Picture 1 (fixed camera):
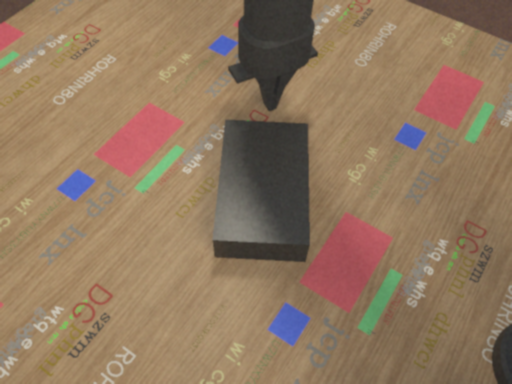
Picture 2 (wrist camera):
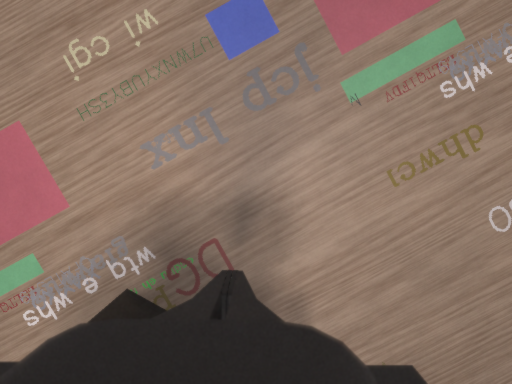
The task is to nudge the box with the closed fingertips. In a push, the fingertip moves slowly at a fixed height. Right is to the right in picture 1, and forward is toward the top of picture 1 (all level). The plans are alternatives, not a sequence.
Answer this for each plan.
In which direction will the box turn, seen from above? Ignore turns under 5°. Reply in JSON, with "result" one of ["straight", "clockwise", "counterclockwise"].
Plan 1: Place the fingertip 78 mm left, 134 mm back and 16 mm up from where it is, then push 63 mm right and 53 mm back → {"result": "counterclockwise"}
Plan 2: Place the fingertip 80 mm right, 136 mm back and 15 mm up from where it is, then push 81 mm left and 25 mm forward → {"result": "straight"}
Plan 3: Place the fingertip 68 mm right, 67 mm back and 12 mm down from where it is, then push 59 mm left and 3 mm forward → {"result": "counterclockwise"}
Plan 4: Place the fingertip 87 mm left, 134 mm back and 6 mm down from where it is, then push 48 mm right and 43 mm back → {"result": "counterclockwise"}
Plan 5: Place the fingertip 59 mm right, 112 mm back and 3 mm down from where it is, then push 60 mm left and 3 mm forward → {"result": "straight"}
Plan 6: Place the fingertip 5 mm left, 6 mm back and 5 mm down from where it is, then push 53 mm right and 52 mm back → {"result": "clockwise"}
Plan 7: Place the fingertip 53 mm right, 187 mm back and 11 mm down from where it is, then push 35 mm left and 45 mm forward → {"result": "clockwise"}
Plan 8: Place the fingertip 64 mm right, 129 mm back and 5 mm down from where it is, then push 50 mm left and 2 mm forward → {"result": "clockwise"}
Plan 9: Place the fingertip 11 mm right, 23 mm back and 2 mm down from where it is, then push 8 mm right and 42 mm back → {"result": "clockwise"}
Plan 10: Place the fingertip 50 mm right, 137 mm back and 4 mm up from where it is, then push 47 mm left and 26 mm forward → {"result": "straight"}
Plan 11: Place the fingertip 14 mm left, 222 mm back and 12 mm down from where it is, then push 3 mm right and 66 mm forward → {"result": "straight"}
